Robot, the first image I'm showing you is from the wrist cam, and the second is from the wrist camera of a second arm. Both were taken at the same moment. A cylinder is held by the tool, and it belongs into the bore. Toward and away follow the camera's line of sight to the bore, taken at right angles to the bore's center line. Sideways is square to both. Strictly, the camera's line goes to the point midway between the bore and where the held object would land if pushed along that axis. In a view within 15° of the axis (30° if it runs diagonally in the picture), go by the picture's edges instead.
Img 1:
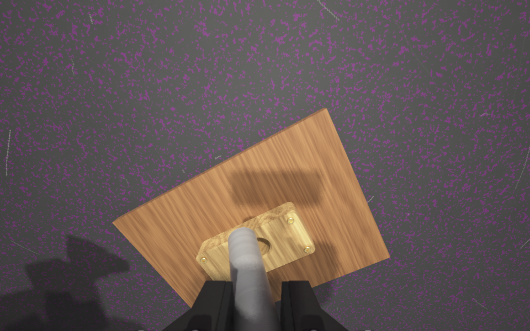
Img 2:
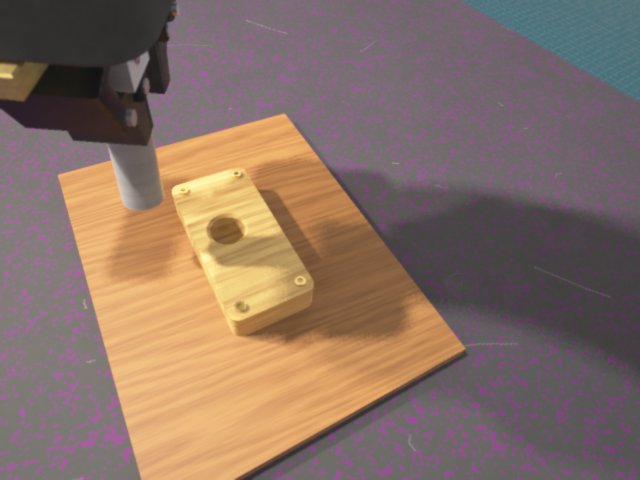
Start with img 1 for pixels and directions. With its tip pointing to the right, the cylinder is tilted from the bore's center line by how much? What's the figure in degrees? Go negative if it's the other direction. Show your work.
Tip at (242, 239)
30 mm back along its center line: (250, 285)
If it were straight, that would be at (234, 287)
The difference has a component of 15.0 px to the right
At about 2.37 px/mm, that's 15.0 / 2.37 = 6.3 mm
Its rear end leans asin(6.3 / 30) = 12° that way, so its tip points to the left
Final answer: -12

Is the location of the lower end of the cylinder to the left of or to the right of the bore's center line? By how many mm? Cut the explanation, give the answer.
11.0 mm left

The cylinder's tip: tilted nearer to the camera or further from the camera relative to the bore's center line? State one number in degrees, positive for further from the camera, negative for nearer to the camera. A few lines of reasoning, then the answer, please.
Tip at (242, 239)
30 mm back along its center line: (250, 285)
If it were straight, that would be at (234, 287)
The difference has a component of 1.2 px nearer to the camera
At about 1.77 px/mm, that's 1.2 / 1.77 = 0.7 mm
Its rear end leans asin(0.7 / 30) = 1° that way, so its tip points further from the camera
Final answer: 1

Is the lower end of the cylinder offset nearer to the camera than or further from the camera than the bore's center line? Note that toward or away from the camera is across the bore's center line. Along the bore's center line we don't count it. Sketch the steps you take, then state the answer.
Img 1: tip at (242, 239), bore at (258, 248)
Img 2: tip at (143, 198), bore at (227, 228)
Let g be the gap along the axis, d the offset away from img 1's camera, and s the offset to the right in img 1
s ≈ -11.0 mm
In img 1 it looks -4.2 mm out along the axis: 0.66 g + 0.75 d + 0.04 s = -4.2
In img 2 it looks 16.5 mm out along the axis: 0.63 g - 0.25 d + 0.74 s = 16.5
Solving: g = 27.5 mm, d = -29.2 mm
Final answer: nearer
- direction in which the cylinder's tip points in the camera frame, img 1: [-0.21, -0.32, 0.92]
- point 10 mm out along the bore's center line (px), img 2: (225, 214)
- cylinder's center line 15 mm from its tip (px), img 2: (136, 166)
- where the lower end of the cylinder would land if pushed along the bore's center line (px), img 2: (158, 240)
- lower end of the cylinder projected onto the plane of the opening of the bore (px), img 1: (246, 212)

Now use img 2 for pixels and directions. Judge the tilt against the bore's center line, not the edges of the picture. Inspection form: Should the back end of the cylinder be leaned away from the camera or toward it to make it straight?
The back end should be leaned 12° toward the camera.

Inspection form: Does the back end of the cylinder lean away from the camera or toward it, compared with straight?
The back end leans 12° away from the camera.
